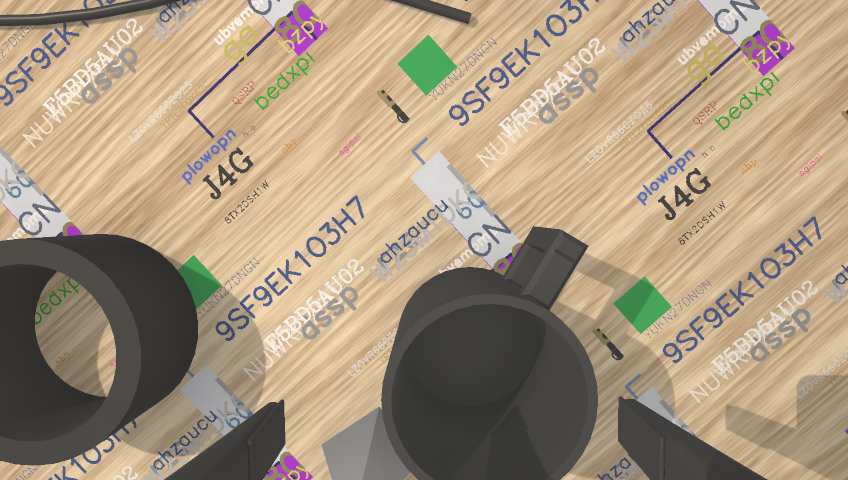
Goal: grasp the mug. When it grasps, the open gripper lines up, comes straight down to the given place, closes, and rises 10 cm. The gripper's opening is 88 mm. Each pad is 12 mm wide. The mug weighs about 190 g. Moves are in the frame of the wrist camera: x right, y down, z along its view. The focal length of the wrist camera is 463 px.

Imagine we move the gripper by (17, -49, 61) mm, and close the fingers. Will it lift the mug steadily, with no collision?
Yes.

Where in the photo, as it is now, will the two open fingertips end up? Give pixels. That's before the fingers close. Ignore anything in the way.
(373, 238) and (596, 234)

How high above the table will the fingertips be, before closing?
54 mm
